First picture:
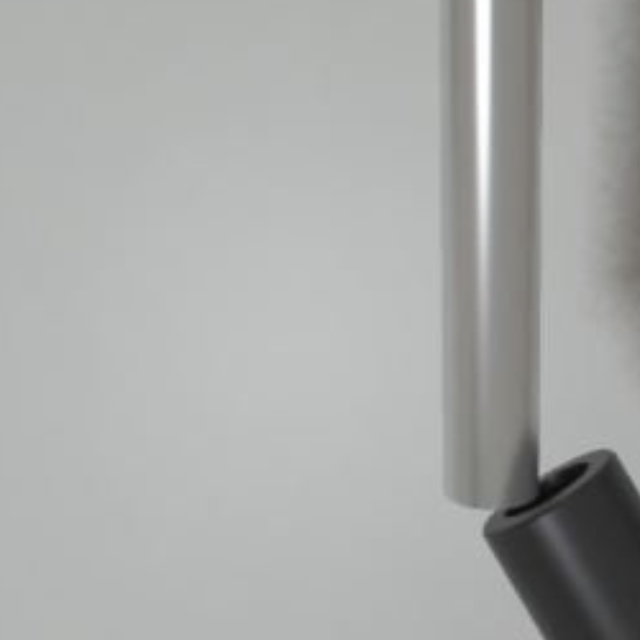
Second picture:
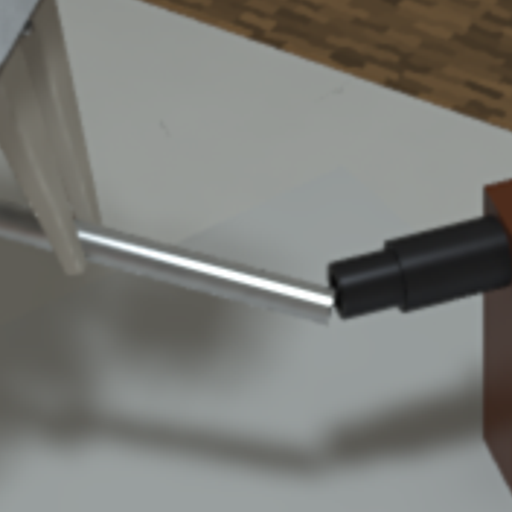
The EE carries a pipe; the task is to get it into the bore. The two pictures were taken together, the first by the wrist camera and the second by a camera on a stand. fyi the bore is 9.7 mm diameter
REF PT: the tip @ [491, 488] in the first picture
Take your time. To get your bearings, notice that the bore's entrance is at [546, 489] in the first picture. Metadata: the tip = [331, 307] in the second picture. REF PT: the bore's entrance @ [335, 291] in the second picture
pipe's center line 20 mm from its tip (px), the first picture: [491, 291]
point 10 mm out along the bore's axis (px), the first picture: [494, 401]
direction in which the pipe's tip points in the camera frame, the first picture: [0.00, 0.98, 0.19]
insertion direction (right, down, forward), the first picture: [0.51, 0.86, -0.02]
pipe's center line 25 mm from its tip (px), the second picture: [237, 282]
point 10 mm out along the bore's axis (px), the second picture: [298, 301]
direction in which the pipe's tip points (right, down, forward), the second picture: [0.96, 0.26, -0.12]
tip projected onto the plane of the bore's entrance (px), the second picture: [341, 304]
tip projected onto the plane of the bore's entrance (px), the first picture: [505, 512]
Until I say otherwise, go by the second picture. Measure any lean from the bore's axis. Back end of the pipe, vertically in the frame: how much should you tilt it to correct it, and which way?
29°, down
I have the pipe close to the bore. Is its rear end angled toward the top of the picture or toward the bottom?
Top
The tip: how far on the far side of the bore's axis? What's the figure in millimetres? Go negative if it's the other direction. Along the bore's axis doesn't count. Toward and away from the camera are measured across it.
-3.2
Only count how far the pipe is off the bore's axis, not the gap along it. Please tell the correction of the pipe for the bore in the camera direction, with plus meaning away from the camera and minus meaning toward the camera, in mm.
+3.2 mm
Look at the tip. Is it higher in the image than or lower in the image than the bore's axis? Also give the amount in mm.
3.6 mm lower
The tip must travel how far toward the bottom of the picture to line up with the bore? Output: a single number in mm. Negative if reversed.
-3.6
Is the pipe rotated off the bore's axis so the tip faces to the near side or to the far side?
near side
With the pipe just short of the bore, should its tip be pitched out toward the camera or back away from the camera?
Back away from the camera
